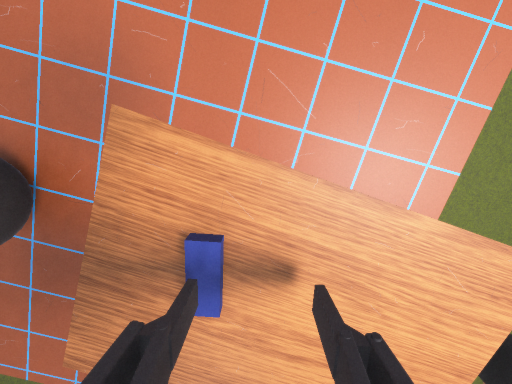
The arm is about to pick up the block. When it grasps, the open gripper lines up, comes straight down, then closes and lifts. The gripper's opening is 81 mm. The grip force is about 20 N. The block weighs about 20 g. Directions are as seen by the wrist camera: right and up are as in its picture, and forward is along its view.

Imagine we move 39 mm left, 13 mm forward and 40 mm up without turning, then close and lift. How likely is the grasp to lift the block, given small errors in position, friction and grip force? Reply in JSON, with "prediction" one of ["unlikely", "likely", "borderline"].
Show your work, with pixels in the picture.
Open fingertips: (151, 233) and (257, 237)
Their height above the table: 6 mm
Way in: clear.
The fingers overlap it by 8 mm from their tips.
Width at the pads: 25 mm
Once gripped, the pads press on it head-on.
Weight: about 20 g
Center of mass: (204, 275), 29 mm horizontally from the middle of where it's gripped
The pads can hold that.
Answer: {"prediction": "likely"}
